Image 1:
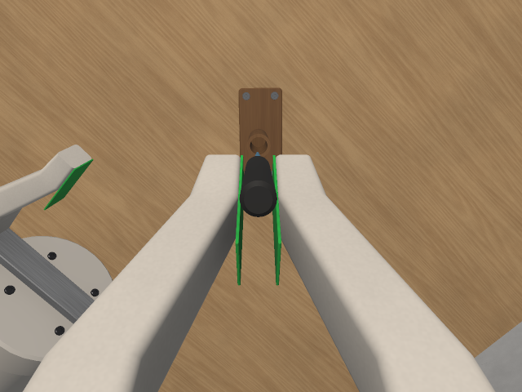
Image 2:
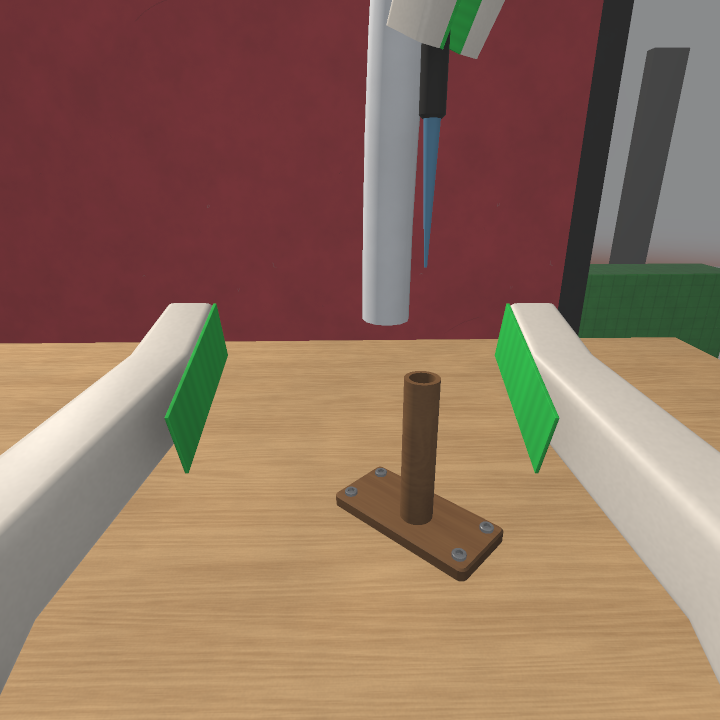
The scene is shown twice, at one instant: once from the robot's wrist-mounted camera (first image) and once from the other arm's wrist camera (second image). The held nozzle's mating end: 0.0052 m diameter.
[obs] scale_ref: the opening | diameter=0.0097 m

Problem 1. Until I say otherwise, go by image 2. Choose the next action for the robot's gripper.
It's lined up and straight, so push it straight in.
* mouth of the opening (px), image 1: (258, 145)
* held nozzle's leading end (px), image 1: (257, 153)
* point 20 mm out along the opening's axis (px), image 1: (258, 149)
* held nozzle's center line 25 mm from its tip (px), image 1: (257, 160)
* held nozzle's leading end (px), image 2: (425, 267)
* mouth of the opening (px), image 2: (422, 377)
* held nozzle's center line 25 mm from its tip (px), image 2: (429, 187)
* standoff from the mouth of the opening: 40.0 mm
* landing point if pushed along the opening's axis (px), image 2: (420, 378)
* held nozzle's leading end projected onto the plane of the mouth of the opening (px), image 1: (257, 145)
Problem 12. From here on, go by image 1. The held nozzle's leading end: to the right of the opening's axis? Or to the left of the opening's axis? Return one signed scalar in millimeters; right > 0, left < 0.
-0.7
